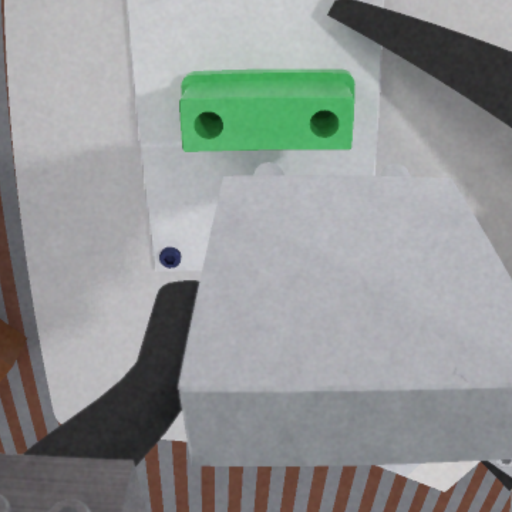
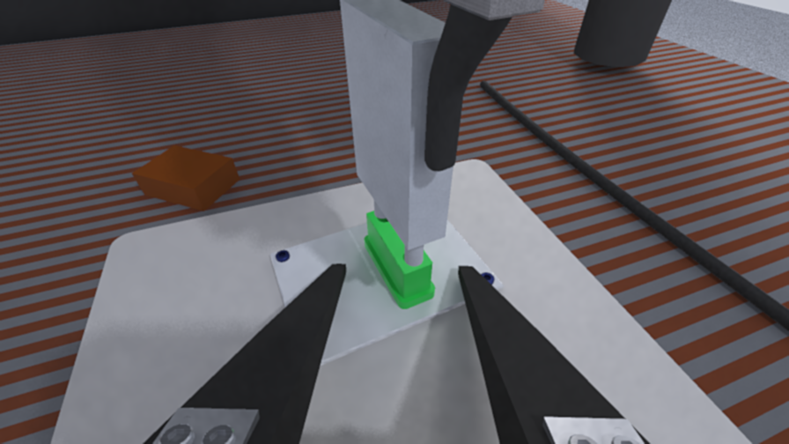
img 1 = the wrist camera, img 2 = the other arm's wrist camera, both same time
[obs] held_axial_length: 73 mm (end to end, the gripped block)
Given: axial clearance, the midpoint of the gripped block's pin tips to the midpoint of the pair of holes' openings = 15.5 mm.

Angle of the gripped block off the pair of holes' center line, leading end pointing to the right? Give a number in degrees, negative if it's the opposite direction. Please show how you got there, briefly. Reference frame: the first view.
Leading end at [332, 175]
50 mm back along its center line: [356, 309]
If it were straight, that would be at [356, 309]
The difference has a component of 0.2 px to the right
At about 7.1 px/mm, that's 0.2 / 7.1 = 0.0 mm
Its back end leans asin(0.0 / 50) = 0° that way
=> 0
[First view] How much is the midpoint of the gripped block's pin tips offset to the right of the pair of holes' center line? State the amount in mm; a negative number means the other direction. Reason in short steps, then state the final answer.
Leading end at [332, 175], pair of holes at [266, 124]
Gap along the axis ≈ 15.5 mm
Pushed straight in, it lands at [327, 150]
Its miss has a component of 59.2 px to the right
Scale that way ≈ 4.34 px/mm
Offset = 59.2 / 4.34 = 13.6 mm
=> 13.6
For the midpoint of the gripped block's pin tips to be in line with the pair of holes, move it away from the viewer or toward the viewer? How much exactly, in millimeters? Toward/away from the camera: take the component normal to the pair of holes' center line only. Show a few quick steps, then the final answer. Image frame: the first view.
The first view: leading end at [332, 175], pair of holes at [266, 124]
The second view: leading end at [397, 235], pair of holes at [397, 235]
Let g be the gap along the axis, d the offset away from the first view's camera, and s the offset to the right in the first view
s ≈ 13.6 mm
In the first view it looks 9.5 mm out along the axis: 0.3 g + 0.94 d - 0.16 s = 9.5
In the second view it looks 0.0 mm out along the axis: 0.71 g - 0.34 d - 0.62 s = 0.0
Solving: g = 15.5 mm, d = 7.5 mm
=> toward, 7.5 mm
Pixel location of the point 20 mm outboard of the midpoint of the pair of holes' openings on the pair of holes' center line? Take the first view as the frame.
[263, 153]
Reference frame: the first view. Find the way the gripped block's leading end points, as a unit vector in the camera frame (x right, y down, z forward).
[0.00, -0.60, 0.80]
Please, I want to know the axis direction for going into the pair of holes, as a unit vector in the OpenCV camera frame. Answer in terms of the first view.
[0.00, -0.60, 0.80]
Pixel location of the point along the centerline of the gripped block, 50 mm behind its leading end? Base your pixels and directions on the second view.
[395, 107]
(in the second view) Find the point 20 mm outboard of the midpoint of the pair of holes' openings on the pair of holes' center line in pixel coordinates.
[396, 199]
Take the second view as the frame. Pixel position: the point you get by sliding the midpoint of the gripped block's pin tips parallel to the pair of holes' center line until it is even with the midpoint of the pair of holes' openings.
[397, 263]
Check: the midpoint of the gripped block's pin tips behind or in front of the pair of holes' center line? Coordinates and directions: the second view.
in front
